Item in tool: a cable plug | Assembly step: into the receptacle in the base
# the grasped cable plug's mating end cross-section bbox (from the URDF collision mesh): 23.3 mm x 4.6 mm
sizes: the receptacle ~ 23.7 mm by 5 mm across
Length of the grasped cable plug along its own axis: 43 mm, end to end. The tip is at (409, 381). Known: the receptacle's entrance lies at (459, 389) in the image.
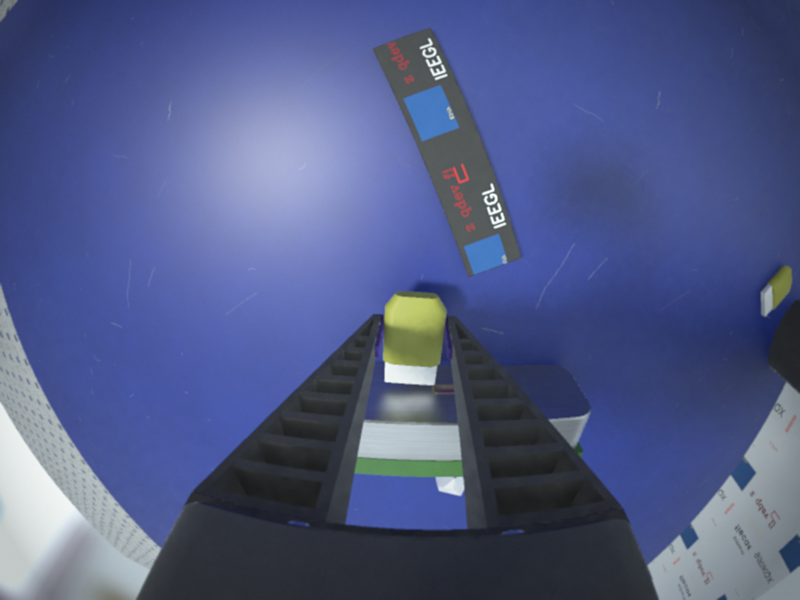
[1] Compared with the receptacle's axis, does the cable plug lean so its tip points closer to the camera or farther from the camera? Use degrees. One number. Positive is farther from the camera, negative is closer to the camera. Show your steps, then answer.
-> If it were straight, the cable plug would be seen about 53° from end-on
It's seen about 54° from end-on
Its tail end leans 54 - 53 = 1° farther from the camera, so its tip points closer to the camera
Answer: -1
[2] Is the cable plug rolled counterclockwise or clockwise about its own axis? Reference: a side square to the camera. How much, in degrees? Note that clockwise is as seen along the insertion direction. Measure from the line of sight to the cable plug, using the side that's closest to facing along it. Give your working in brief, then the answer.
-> Across its tip, its midline runs from (385, 379) to (434, 382)
Square to the camera, that would run from (385, 378) to (434, 382)
So it's rolled about 1° counterclockwise
Answer: Counterclockwise, 1 degree
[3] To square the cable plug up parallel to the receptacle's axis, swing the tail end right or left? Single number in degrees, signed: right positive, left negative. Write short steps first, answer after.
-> Tip at (409, 381)
30 mm back along its center line: (414, 323)
If it were straight, that would be at (411, 324)
The difference has a component of 3.1 px right
At about 2.34 px/mm, that's 3.1 / 2.34 = 1.3 mm
Its tail end leans asin(1.3 / 30) = 2° that way, so its tip points left
Answer: -2
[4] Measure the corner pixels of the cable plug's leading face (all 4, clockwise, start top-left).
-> (385, 376), (434, 379), (434, 385), (384, 382)
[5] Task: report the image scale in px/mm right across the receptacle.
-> 2.1
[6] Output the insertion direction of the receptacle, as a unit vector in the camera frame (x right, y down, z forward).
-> [-0.01, 0.92, 0.39]
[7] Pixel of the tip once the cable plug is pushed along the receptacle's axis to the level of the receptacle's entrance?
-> (409, 387)
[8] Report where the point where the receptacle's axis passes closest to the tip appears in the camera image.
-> (460, 383)
